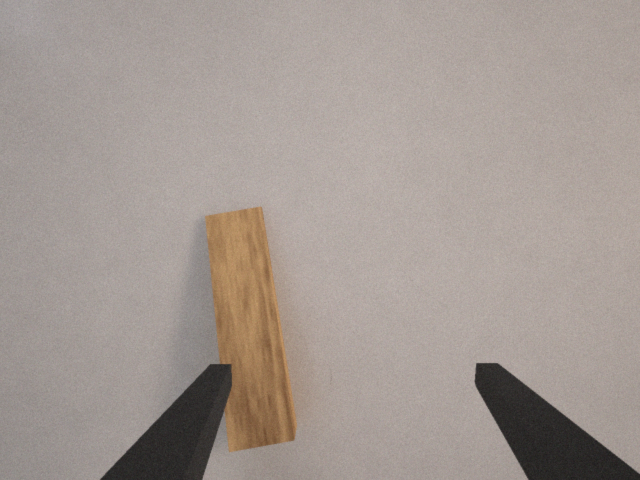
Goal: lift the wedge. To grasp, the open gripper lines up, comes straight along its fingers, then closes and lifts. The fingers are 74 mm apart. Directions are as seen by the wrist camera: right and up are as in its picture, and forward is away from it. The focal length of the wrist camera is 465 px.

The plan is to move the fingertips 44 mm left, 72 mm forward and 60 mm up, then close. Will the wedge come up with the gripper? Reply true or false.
false

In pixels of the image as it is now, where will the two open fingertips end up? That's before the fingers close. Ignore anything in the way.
(166, 197) and (327, 196)

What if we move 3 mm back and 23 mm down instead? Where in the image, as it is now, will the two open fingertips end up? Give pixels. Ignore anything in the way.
(230, 453) and (478, 452)

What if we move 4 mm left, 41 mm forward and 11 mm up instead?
(241, 315) and (430, 314)

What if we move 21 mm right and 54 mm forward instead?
(305, 336) and (482, 336)

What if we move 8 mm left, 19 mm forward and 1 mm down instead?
(217, 361) and (433, 361)
